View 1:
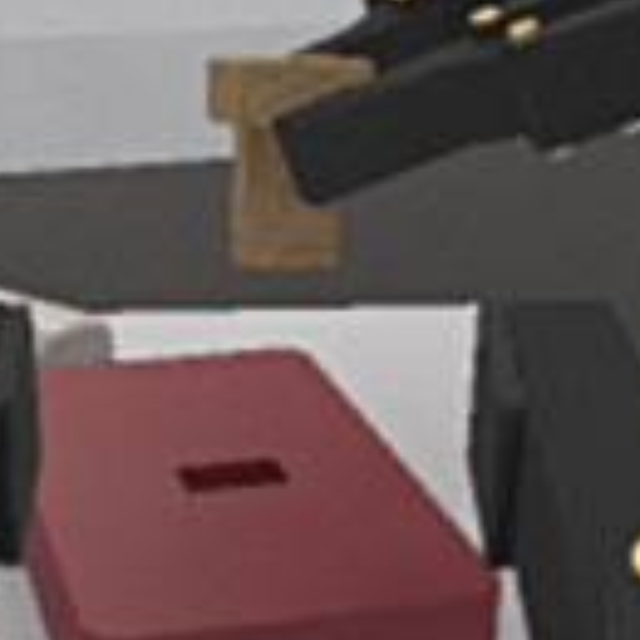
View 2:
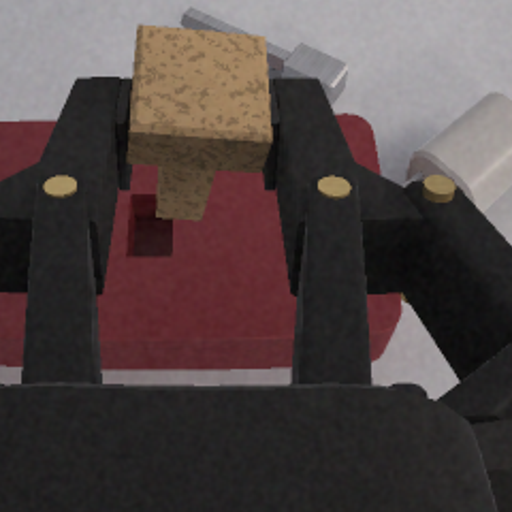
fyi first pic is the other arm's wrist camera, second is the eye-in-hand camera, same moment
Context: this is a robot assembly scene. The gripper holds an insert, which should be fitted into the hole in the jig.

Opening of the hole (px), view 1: (232, 475)
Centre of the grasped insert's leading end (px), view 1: (283, 266)
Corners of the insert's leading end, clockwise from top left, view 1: (237, 264), (316, 263), (328, 268), (248, 270)
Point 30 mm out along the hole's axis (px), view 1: (232, 311)
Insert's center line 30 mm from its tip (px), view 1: (287, 91)
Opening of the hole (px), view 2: (150, 225)
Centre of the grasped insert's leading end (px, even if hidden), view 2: (179, 186)
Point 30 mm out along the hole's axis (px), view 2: (138, 153)
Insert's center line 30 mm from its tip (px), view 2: (198, 97)
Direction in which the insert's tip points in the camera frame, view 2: [-0.12, 0.59, 0.80]
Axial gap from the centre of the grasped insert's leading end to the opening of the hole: 34 mm
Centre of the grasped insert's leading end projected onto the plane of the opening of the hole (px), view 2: (187, 265)
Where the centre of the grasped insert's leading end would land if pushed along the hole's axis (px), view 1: (280, 447)
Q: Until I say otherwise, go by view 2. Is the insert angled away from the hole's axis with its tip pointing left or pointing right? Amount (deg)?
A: Left, 9°
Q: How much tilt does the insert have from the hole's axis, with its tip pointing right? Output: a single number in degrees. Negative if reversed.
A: -9
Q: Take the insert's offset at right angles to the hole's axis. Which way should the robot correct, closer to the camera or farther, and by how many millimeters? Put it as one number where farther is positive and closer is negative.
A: +13 mm
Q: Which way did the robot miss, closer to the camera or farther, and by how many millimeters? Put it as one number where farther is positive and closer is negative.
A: -13 mm
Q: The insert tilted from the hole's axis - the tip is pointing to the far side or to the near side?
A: Far side
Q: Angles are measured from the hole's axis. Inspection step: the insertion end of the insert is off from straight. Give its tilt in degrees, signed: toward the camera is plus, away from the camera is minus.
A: -5°
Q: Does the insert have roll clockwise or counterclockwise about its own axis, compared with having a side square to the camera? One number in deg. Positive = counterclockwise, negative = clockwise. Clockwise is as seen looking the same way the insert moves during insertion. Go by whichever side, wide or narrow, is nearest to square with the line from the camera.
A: 9
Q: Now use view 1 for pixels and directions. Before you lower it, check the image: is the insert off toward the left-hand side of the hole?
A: No
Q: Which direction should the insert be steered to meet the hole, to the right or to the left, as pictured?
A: It should be steered to the left.
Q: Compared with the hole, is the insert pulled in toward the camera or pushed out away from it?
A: Pushed out
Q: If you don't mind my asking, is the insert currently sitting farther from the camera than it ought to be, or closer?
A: farther
